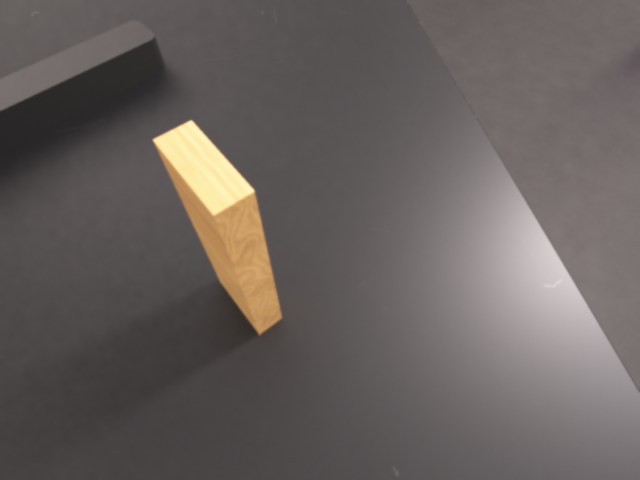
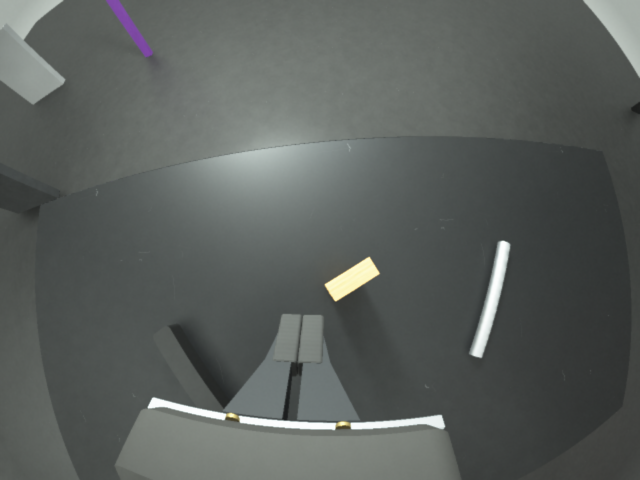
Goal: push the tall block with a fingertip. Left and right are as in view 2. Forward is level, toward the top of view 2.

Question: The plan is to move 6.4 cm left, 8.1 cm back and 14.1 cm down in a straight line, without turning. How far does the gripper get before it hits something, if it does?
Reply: All the way
